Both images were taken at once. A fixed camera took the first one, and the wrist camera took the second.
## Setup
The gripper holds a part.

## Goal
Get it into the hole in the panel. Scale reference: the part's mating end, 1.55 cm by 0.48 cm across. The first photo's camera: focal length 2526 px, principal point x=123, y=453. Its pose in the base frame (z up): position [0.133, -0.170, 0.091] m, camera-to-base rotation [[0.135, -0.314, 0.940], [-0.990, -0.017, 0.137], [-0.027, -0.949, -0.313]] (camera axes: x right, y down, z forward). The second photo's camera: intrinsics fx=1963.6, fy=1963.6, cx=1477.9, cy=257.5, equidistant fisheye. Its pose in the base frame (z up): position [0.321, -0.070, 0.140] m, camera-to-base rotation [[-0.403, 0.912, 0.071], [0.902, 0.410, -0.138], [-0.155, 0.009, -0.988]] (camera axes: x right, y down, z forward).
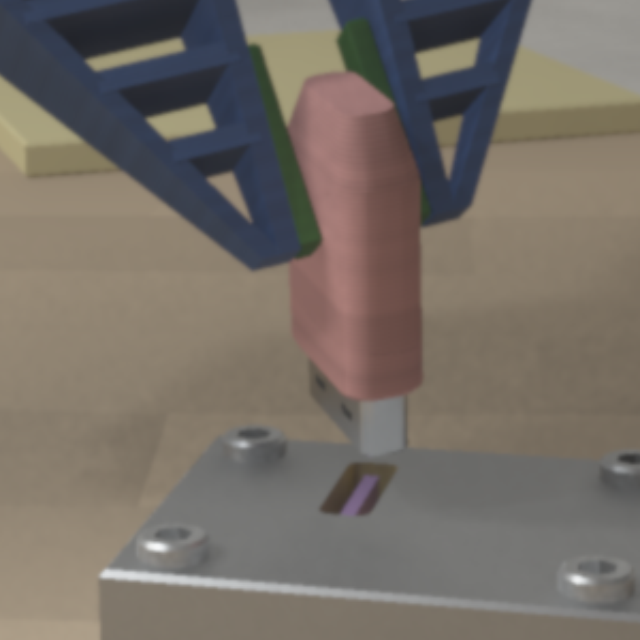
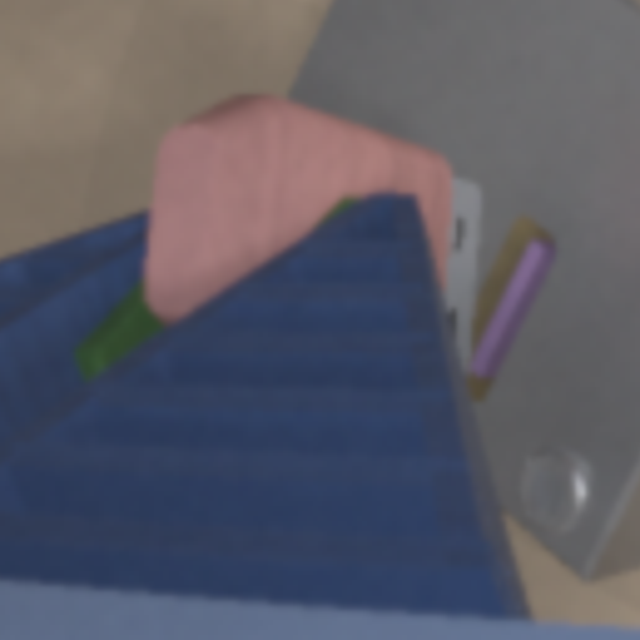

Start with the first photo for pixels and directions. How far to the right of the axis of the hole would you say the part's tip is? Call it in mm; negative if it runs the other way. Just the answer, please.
-0.2
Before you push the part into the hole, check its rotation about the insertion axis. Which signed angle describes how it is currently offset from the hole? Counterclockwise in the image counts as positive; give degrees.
+33°
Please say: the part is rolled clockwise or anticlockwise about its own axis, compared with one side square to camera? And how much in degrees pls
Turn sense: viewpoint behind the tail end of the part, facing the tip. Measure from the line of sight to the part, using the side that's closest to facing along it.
21 deg anticlockwise
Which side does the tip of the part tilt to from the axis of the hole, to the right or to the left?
right
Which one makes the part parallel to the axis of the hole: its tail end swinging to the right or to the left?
right
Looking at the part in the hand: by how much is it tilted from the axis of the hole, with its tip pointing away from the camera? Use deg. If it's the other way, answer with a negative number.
+9
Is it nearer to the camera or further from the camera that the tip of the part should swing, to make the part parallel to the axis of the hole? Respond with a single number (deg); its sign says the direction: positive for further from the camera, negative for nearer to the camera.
-9
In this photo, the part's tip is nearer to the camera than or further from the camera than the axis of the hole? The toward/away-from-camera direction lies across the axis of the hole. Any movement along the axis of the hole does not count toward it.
nearer
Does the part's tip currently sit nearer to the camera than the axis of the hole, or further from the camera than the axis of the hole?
nearer
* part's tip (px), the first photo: x=357, y=420
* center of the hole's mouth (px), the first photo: x=359, y=488
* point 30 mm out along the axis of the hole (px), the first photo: x=360, y=185
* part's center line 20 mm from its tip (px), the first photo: x=351, y=226
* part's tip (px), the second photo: x=451, y=283
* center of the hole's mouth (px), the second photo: x=499, y=309
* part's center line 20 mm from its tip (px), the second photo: x=298, y=248
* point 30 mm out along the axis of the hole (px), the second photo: x=246, y=323
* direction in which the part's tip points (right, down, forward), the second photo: [0.07, 0.13, 0.99]
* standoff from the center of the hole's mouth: 7.7 mm
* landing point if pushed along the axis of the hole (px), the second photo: x=509, y=281
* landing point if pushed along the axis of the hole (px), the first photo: x=357, y=496
